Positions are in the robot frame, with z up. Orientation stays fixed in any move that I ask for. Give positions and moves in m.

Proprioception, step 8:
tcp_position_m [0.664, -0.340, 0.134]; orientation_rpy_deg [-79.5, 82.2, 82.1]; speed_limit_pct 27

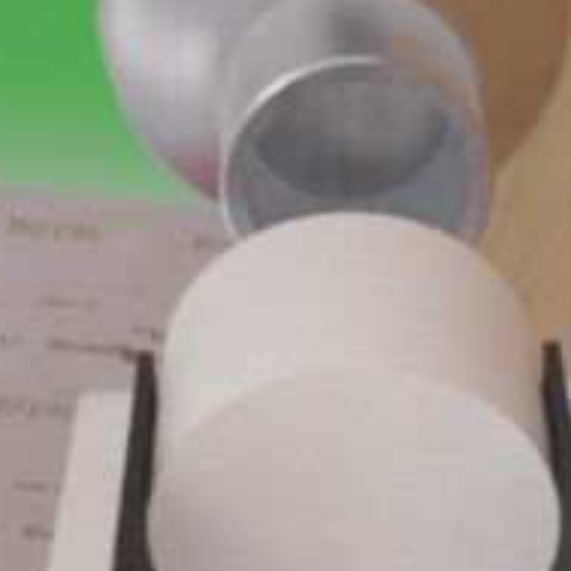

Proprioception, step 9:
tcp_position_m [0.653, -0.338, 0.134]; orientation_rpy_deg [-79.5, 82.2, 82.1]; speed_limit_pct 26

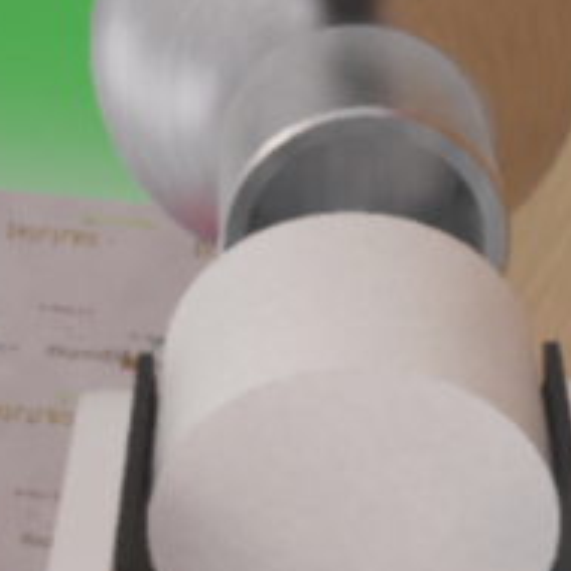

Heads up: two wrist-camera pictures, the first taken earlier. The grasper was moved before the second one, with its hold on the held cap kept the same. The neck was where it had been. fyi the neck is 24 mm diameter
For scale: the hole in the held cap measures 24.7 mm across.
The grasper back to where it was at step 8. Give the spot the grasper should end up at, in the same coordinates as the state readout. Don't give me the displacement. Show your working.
Now at [0.653, -0.338, 0.134]
Move by [0.011, -0.002, 0.000]
x: 0.653 + 0.011 = 0.664
y: -0.338 - 0.002 = -0.340
z: 0.134 + 0.000 = 0.134
Final answer: [0.664, -0.340, 0.134]
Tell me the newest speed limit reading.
26%
